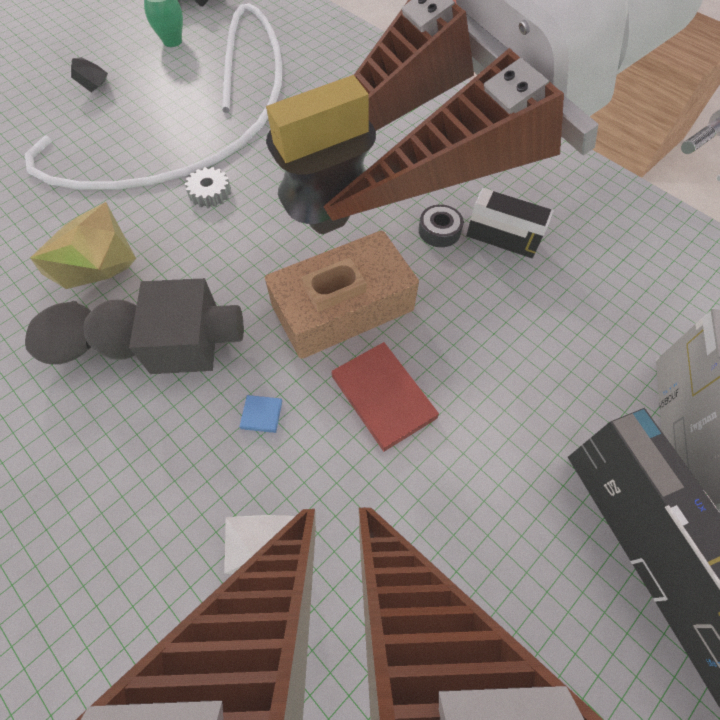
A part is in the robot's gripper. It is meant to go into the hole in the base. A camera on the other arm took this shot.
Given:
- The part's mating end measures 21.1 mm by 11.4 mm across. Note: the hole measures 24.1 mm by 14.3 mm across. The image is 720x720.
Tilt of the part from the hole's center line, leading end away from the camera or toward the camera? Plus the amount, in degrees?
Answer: away, 3°

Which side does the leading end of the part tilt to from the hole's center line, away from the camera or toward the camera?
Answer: away

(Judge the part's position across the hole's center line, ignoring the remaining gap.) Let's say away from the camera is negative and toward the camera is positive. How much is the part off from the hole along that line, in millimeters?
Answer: -13 mm

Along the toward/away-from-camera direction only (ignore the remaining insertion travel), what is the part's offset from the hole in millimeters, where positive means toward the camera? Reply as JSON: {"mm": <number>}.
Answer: {"mm": -13}

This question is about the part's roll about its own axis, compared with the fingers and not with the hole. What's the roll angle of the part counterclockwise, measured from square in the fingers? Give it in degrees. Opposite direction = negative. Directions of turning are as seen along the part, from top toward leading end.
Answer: 0

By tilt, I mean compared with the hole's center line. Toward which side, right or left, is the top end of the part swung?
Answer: left

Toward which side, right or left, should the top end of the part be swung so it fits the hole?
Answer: right

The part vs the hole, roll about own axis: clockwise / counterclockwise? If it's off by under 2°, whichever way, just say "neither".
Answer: neither

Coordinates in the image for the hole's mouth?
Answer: (333, 279)

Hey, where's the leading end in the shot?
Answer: (330, 224)

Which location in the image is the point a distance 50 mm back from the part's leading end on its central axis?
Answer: (321, 139)

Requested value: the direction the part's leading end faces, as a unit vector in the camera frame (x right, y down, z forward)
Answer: [0.02, 0.42, 0.91]

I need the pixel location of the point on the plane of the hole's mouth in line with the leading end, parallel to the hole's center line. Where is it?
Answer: (332, 260)
